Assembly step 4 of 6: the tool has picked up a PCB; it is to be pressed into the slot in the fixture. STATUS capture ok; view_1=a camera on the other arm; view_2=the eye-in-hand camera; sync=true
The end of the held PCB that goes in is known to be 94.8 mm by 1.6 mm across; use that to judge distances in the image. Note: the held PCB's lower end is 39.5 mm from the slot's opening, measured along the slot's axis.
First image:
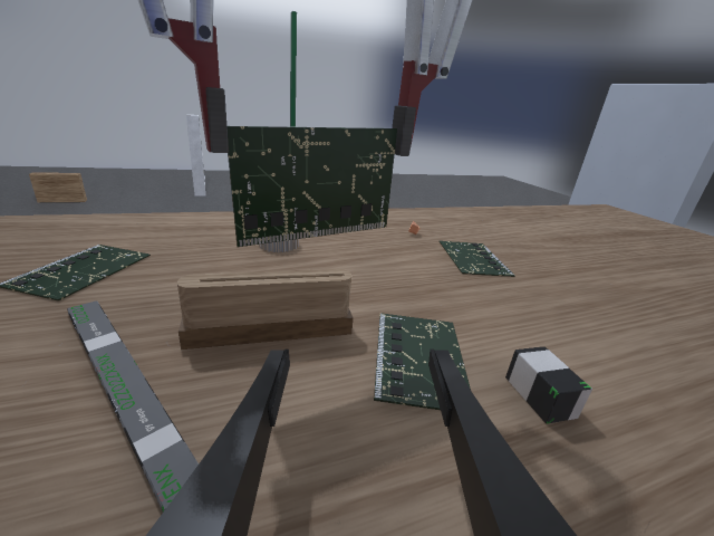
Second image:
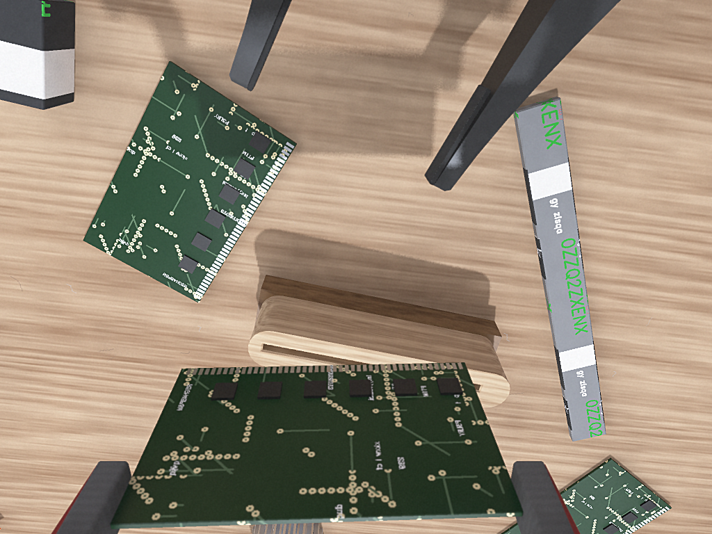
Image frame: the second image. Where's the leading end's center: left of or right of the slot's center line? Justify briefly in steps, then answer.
Leading end at [324, 366], slot at [373, 368]
Gap along the axis ≈ 39.5 mm
Pushed straight in, it lands at [330, 308]
Its miss has a component of 44.3 px left
Scale that way ≈ 2.39 px/mm
Offset = 44.3 / 2.39 = 18.5 mm
Answer: Left

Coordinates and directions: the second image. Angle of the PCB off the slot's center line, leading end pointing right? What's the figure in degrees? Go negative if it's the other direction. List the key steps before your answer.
Leading end at [324, 366]
50 mm back along its center line: [320, 484]
If it were straight, that would be at [313, 486]
The difference has a component of 7.2 px right
At about 4.02 px/mm, that's 7.2 / 4.02 = 1.8 mm
Its rear end leans asin(1.8 / 50) = 2° that way, so its leading end points left
Answer: -2

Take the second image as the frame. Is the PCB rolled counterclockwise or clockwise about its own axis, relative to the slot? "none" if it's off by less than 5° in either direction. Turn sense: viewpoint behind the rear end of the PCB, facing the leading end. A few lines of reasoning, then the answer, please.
Across its leading end, its midline runs from [189, 369] to [457, 364]
Matched to the slot, that would run from [189, 344] to [451, 388]
So it's rolled about 13° counterclockwise
Answer: Counterclockwise

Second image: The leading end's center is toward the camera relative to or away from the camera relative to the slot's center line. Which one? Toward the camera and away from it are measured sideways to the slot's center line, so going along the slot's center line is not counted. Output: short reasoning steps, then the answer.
The second image: leading end at [324, 366], slot at [373, 368]
The first image: leading end at [318, 235], slot at [275, 277]
Let g be the gap along the axis, d the offset away from the second image's camera, and s the offset to the right in the second image
s ≈ -18.5 mm
In the second image it looks -1.2 mm out along the axis: 0.59 g + 0.81 d + 0.06 s = -1.2
In the first image it looks 24.4 mm out along the axis: 0.89 g + 0.44 d - 0.12 s = 24.4
Solving: g = 39.0 mm, d = -28.5 mm
Answer: Toward

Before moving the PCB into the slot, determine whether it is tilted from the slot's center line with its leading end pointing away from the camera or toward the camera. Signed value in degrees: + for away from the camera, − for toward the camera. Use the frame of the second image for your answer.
1
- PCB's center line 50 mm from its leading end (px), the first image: [320, 148]
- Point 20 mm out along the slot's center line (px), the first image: [275, 250]
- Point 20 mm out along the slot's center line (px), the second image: [375, 398]
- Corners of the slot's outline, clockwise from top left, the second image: [265, 345], [478, 385], [476, 390], [264, 350]
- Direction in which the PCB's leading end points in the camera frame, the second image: [-0.04, -0.41, 0.91]
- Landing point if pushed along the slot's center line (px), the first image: [316, 293]

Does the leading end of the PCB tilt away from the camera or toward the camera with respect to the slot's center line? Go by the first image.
Away
